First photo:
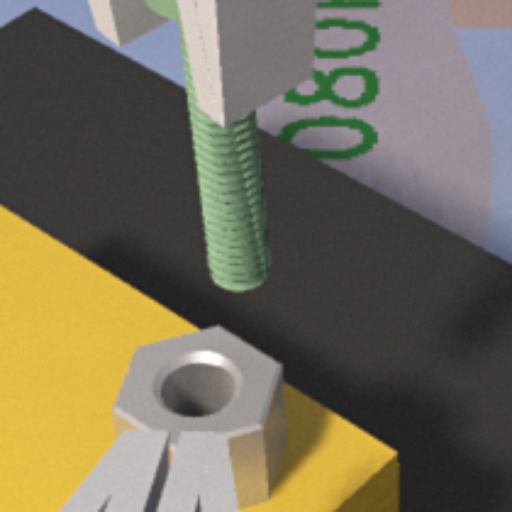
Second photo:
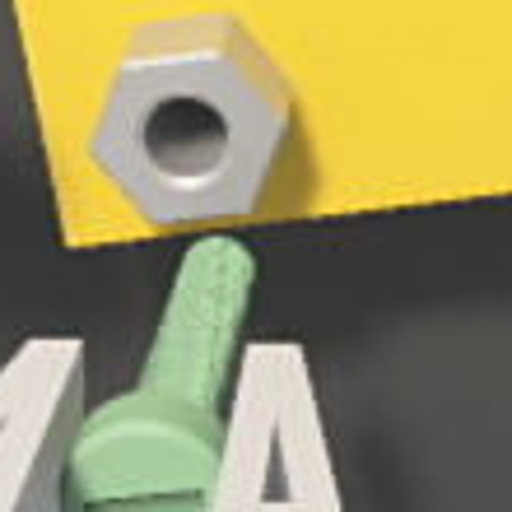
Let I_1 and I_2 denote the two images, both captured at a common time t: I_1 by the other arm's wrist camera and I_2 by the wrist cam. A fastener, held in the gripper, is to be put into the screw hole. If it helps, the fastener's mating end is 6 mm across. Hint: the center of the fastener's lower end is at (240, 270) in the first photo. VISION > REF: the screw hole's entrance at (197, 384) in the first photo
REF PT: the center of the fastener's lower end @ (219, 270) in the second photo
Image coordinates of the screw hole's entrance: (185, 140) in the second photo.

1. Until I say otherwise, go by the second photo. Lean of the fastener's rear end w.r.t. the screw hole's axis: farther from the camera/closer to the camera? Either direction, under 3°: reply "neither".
neither

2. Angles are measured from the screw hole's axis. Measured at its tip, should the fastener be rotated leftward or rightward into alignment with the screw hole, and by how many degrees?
Leftward, 2°

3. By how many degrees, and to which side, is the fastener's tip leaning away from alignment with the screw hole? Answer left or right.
2 degrees, right

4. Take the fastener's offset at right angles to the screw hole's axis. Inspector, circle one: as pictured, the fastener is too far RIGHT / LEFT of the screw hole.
Right

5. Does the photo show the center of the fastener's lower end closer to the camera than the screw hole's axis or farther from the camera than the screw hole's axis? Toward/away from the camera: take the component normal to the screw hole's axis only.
farther

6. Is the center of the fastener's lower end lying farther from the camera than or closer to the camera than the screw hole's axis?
farther

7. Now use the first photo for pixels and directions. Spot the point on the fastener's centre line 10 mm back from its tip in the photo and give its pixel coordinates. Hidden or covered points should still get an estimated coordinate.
(232, 194)

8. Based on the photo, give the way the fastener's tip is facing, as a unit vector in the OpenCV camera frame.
[0.02, 0.71, 0.71]

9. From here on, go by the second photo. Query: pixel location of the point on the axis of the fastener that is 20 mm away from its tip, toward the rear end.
(185, 376)

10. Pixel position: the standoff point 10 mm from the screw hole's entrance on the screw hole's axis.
(171, 186)

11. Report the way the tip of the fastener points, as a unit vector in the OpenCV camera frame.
[0.03, -0.33, 0.94]

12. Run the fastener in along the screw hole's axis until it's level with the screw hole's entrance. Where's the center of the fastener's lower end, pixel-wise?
(227, 234)

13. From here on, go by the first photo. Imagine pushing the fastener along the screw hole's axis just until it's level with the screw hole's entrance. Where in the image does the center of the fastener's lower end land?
(245, 324)
